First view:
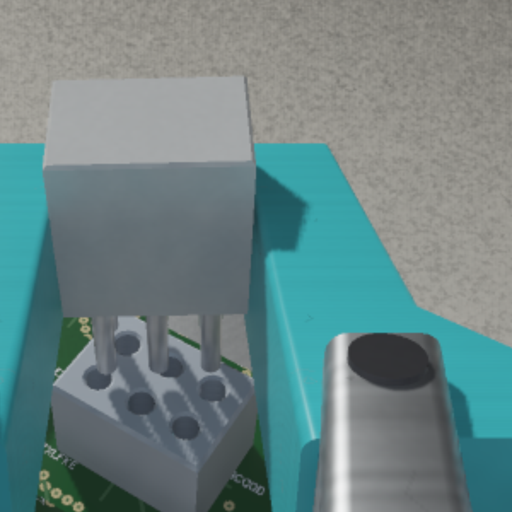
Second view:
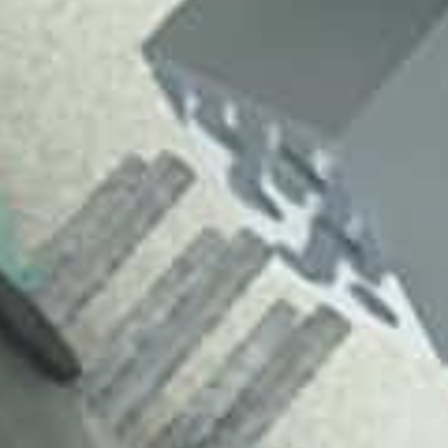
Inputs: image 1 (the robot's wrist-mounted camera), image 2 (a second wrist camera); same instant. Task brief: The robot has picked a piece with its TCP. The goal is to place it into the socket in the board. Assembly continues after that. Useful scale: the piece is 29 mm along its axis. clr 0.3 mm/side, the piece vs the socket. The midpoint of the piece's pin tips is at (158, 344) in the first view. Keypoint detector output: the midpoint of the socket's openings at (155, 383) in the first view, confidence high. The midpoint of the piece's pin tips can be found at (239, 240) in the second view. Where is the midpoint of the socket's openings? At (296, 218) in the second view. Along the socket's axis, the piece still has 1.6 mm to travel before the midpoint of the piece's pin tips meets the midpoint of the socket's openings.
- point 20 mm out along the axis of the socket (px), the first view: (156, 246)
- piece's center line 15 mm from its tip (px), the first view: (154, 240)
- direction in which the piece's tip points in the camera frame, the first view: [0.03, 0.70, 0.72]
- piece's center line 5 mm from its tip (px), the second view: (168, 322)
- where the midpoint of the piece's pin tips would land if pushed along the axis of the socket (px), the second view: (262, 215)
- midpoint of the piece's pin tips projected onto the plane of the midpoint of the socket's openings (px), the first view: (158, 354)
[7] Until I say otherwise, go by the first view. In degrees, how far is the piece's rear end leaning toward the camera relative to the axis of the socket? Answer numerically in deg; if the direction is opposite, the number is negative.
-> -1
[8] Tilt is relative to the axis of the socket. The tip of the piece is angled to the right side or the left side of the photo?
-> It is angled to the right side.
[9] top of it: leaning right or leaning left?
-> left
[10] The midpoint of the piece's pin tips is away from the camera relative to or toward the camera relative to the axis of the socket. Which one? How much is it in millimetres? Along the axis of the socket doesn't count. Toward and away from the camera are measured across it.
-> 3 mm away
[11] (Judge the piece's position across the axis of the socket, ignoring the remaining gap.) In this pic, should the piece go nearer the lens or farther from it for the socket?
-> Nearer
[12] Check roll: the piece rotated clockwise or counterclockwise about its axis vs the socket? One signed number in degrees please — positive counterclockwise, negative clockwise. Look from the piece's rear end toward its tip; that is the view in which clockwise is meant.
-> 33
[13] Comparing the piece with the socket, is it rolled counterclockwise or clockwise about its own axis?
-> counterclockwise
